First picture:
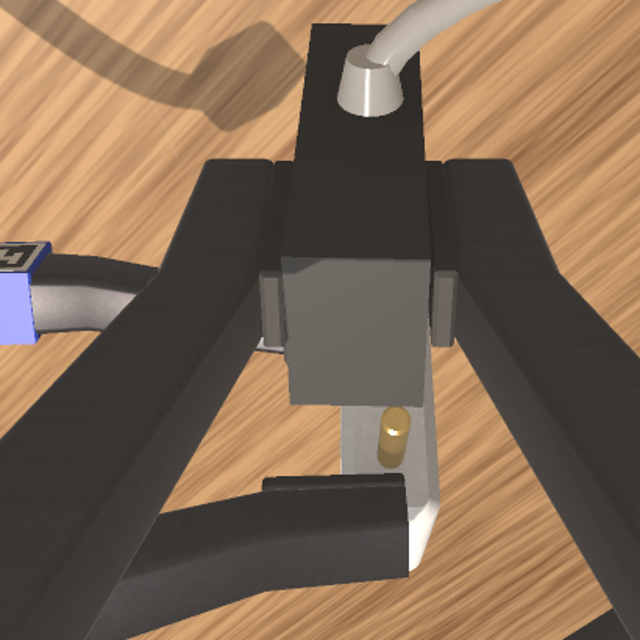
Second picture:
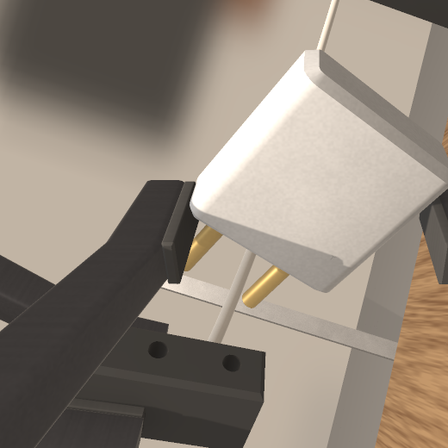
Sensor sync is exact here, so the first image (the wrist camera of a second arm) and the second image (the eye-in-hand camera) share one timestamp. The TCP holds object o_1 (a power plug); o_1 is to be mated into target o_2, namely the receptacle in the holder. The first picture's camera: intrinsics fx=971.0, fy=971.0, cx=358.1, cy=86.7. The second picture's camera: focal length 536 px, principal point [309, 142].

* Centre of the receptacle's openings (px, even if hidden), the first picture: [369, 240]
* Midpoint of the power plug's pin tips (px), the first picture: [393, 355]
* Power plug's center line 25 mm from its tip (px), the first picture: [386, 410]
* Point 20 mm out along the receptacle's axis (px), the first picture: [368, 341]
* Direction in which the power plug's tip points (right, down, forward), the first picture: [0.02, -0.60, -0.80]
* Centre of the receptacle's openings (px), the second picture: [195, 356]
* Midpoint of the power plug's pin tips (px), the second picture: [216, 283]
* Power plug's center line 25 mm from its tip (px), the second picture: [278, 219]
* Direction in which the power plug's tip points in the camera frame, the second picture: [-0.63, 0.67, 0.39]
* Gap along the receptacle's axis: 22.4 mm
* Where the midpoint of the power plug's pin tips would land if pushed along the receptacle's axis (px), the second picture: [195, 344]
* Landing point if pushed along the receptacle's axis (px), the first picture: [396, 243]
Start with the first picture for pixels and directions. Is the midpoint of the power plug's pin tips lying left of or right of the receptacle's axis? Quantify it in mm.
3.7 mm right
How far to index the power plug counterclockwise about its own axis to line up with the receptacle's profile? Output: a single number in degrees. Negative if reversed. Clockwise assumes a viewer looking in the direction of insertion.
2.6
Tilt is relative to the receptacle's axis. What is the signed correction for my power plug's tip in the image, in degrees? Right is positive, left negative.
-1.9°
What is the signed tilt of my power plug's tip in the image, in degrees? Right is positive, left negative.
1.9°
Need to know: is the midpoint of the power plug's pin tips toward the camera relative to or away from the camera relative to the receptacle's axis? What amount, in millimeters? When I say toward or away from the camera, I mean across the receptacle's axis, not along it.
0.4 mm toward
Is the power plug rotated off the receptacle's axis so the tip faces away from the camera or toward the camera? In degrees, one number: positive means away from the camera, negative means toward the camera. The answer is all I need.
-20.4
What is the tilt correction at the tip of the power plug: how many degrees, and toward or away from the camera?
20.4° away from the camera
